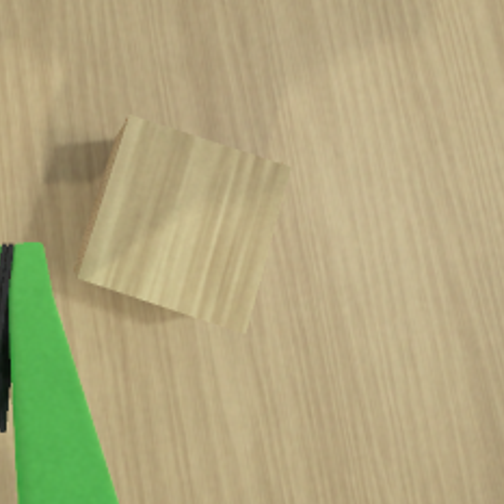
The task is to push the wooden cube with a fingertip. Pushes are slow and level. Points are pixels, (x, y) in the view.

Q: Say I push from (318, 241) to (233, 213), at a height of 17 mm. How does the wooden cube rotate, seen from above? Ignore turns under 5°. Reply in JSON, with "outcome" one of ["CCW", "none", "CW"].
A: {"outcome": "CCW"}
